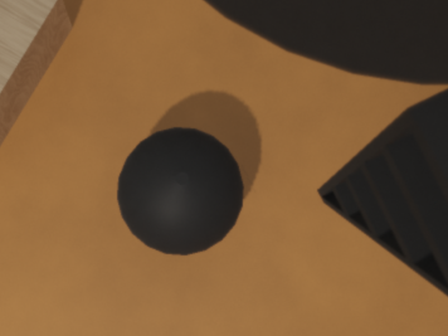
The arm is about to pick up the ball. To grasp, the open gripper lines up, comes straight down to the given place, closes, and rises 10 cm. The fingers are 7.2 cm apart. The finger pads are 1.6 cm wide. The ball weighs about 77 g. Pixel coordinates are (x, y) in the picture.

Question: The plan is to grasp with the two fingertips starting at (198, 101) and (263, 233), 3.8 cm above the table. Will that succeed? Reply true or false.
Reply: false
